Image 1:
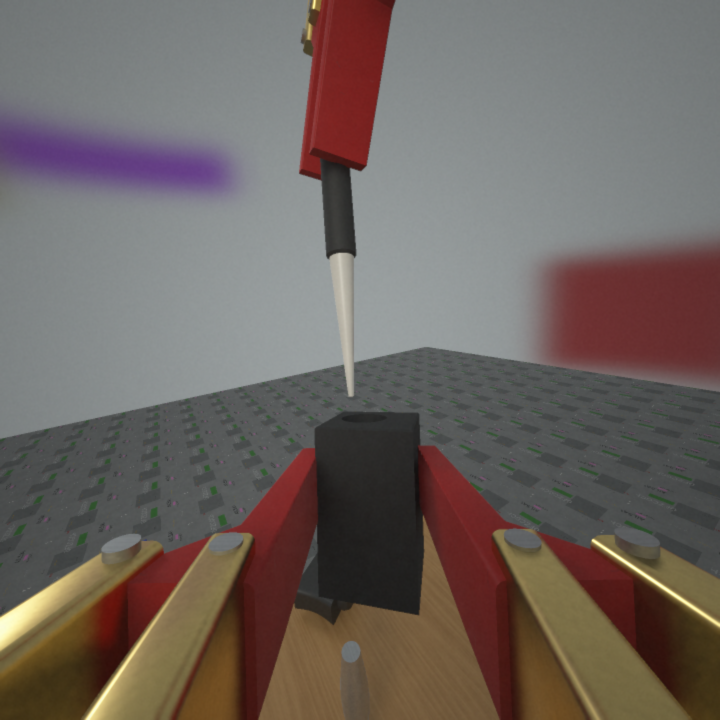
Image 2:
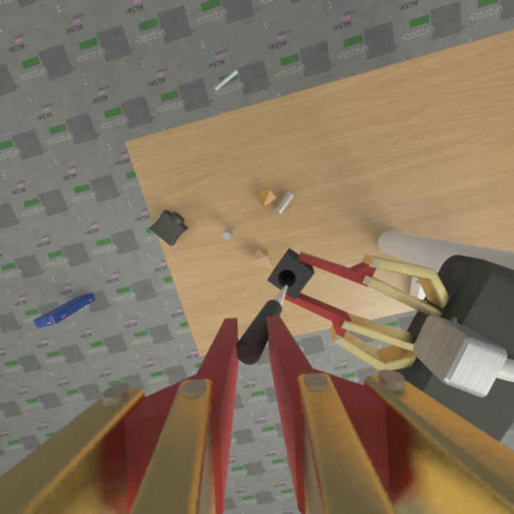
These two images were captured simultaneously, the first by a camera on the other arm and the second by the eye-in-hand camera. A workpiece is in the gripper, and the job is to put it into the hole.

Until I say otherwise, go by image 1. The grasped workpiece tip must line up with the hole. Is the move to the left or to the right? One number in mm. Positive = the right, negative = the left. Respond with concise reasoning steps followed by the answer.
Tip at (351, 396), hole at (364, 417)
Gap along the axis ≈ 7.5 mm
Pushed straight in, it lands at (351, 419)
Its miss has a component of 12.3 px to the left
Scale that way ≈ 3.04 px/mm
Offset = 12.3 / 3.04 = 4.0 mm
=> +4.0

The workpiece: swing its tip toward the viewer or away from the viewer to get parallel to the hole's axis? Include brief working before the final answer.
If it were straight, the workpiece would be seen about 83° from end-on
It's seen about 89° from end-on
Its back end leans 89 - 83 = 6° away from the viewer, so its tip points toward the viewer
=> Away

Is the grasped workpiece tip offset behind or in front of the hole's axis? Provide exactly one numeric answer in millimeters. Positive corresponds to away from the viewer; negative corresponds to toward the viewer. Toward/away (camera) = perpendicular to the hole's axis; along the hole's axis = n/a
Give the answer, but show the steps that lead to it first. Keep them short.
Image 1: tip at (351, 396), hole at (364, 417)
Image 2: tip at (286, 286), hole at (286, 278)
Let g be the gap along the axis, d the offset away from image 1's camera, and s the offset to the right in image 1
s ≈ -4.0 mm
In image 1 it looks 7.0 mm out along the axis: 0.98 g + 0.18 d = 7.0
In image 2 it looks 1.3 mm across the axis (right is positive): -1.0 d + 0.09 s = 1.3
Solving: g = 7.4 mm, d = -1.7 mm
=> -1.7

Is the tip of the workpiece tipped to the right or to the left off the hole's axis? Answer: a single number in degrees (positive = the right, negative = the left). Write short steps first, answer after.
Tip at (351, 396)
50 mm back along its center line: (341, 250)
If it were straight, that would be at (346, 245)
The difference has a component of 6.2 px to the left
At about 2.95 px/mm, that's 6.2 / 2.95 = 2.1 mm
Its back end leans asin(2.1 / 50) = 2° that way, so its tip points to the right
=> +2

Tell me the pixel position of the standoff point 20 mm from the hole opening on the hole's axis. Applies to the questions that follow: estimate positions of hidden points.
(362, 357)

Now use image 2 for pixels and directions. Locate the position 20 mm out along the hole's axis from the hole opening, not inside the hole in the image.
(285, 284)

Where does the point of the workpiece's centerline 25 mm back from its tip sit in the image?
(280, 296)

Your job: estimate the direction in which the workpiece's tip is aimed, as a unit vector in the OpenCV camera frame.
[0.30, -0.12, 0.95]

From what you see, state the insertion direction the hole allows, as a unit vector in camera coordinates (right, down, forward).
[0.21, -0.11, 0.97]

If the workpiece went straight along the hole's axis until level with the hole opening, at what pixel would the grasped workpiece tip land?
(287, 283)

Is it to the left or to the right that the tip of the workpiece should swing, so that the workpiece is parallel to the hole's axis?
Left

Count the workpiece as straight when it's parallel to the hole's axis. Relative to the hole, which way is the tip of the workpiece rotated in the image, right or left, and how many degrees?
Right, 6 degrees

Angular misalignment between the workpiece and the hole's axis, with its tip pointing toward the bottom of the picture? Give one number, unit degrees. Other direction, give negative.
-1

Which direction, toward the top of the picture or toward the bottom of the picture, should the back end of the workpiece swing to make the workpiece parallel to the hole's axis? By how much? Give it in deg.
1 degree up
